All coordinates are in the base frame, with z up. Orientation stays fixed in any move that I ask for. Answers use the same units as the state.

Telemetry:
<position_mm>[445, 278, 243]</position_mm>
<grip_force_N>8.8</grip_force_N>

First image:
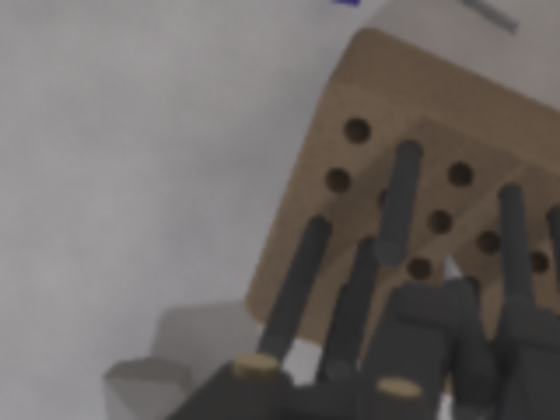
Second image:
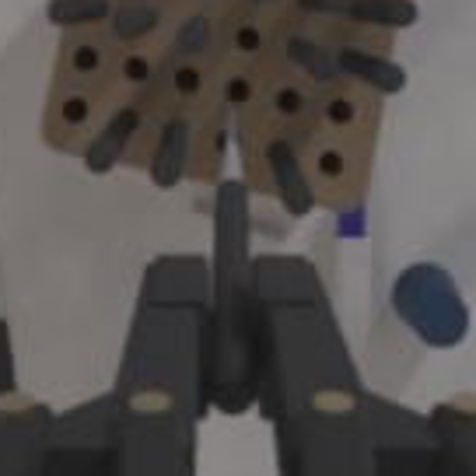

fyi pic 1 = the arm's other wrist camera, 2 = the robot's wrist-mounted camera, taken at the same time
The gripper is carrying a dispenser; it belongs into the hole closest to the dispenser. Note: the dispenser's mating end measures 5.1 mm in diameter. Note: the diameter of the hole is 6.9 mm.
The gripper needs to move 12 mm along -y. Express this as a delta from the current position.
[0, -12, 0]
